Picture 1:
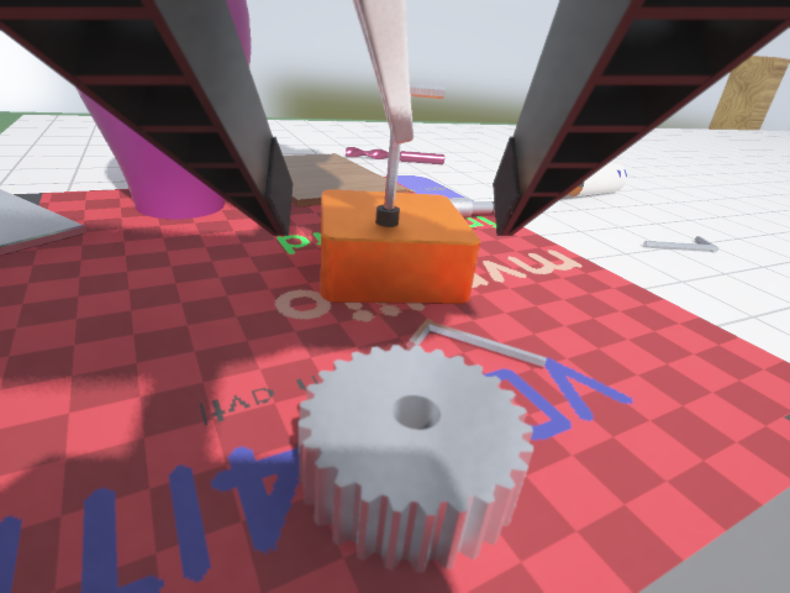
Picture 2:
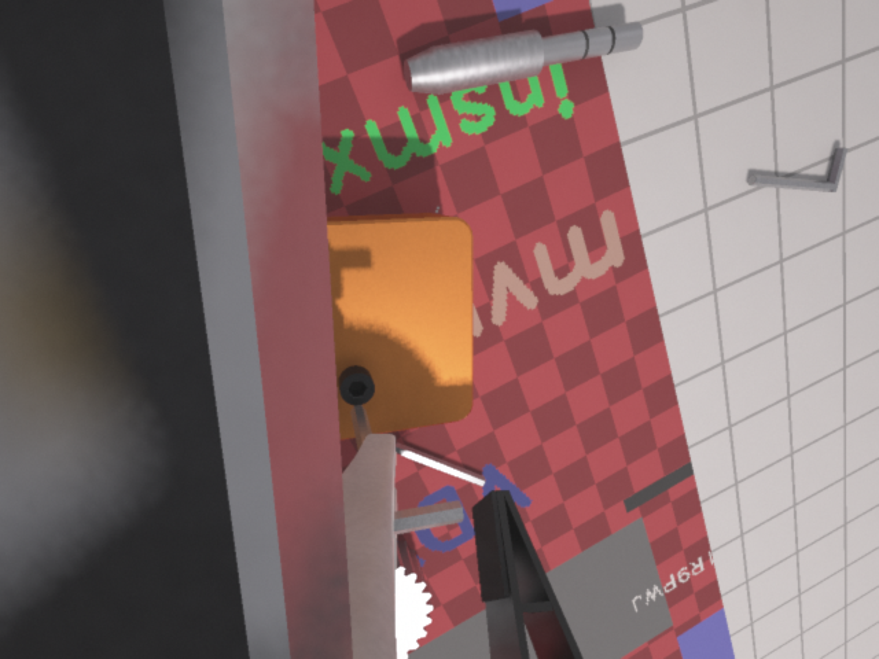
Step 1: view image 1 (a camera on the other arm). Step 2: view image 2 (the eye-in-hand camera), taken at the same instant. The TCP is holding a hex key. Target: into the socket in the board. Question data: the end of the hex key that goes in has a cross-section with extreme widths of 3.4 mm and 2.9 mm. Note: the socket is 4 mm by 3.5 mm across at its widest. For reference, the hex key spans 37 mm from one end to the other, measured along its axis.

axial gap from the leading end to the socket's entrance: 1.5 mm
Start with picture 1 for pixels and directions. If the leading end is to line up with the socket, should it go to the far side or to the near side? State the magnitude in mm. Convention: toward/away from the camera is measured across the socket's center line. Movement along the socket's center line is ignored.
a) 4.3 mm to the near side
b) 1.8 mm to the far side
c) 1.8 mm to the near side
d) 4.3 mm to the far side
d
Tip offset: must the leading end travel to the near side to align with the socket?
no
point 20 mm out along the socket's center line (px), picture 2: x=370, y=432
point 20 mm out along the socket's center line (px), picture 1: x=393, y=144
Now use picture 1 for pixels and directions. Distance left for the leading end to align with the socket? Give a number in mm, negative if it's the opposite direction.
+0.2
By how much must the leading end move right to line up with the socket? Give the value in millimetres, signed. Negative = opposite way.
-0.2
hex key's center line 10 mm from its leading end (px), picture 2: x=363, y=435
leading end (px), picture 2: x=358, y=410
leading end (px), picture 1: x=389, y=208
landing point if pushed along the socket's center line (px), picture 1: x=388, y=212
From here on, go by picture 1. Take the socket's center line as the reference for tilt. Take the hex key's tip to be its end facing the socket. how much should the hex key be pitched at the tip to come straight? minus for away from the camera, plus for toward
+4°
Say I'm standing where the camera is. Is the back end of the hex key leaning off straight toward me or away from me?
Toward
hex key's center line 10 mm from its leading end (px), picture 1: x=392, y=177
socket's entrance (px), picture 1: x=388, y=208
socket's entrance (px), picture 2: x=357, y=389
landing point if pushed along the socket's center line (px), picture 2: x=357, y=407
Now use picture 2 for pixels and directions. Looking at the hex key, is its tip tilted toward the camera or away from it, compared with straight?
toward
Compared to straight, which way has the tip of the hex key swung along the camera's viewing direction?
Toward the camera
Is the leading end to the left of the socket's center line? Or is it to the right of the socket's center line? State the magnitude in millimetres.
1.2 mm left
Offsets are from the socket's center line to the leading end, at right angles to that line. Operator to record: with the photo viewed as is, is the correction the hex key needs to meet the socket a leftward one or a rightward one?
Rightward
